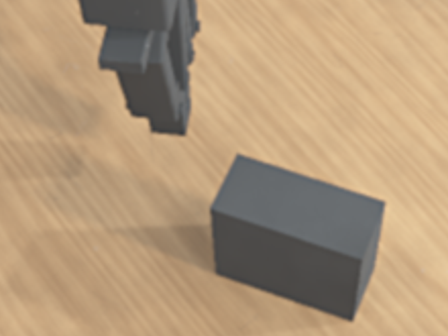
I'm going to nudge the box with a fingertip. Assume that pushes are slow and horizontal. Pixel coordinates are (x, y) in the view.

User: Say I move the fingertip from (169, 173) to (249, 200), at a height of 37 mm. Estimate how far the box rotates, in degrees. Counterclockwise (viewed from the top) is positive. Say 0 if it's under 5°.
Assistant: 0
